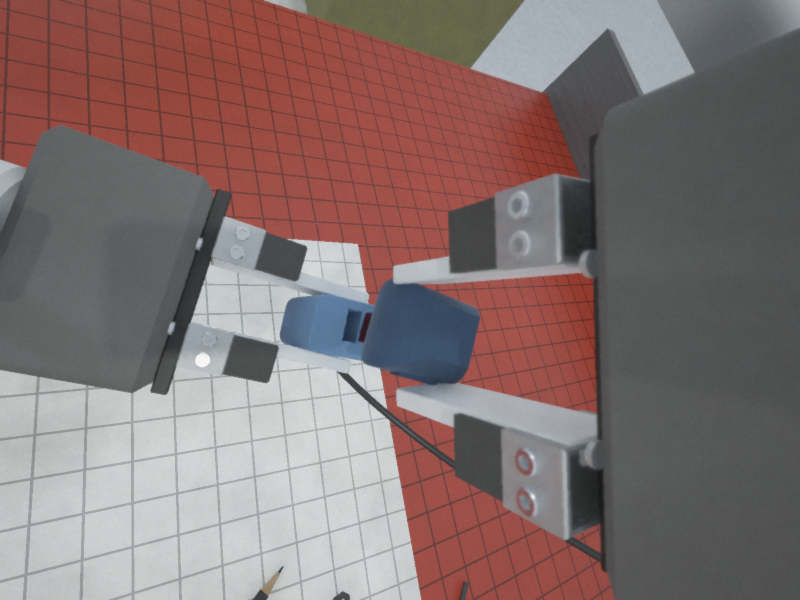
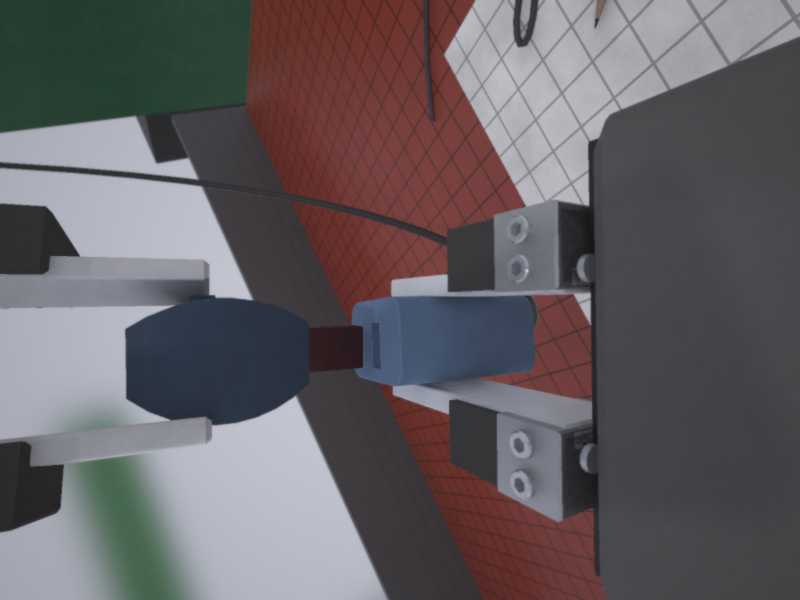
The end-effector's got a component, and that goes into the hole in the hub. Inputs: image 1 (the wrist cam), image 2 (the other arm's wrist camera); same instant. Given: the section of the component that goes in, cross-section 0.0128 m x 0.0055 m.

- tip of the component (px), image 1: [367, 328]
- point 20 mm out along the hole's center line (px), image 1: [373, 327]
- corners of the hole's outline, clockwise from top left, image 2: [370, 322], [378, 322], [380, 368], [372, 367]
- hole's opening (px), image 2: [375, 345]
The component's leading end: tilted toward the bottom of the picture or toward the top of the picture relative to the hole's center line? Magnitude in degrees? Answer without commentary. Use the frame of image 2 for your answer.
0°
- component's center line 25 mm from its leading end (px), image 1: [396, 331]
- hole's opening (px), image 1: [352, 326]
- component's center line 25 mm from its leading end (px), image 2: [277, 350]
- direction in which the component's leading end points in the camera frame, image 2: [0.91, -0.01, 0.41]
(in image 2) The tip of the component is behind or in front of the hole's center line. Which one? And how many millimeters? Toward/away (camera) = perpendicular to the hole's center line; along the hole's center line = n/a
5.5 mm behind
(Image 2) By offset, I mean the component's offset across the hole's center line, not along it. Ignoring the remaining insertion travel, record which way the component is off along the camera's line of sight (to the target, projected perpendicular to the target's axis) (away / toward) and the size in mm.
Away, 5.5 mm
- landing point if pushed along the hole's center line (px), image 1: [364, 328]
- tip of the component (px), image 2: [360, 346]
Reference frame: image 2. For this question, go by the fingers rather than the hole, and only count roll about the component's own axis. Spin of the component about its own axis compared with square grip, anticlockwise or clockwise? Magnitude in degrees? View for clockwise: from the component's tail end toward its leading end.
19° clockwise
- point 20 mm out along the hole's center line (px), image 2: [309, 349]
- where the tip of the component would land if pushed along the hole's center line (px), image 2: [368, 345]
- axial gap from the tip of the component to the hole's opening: 2.8 mm
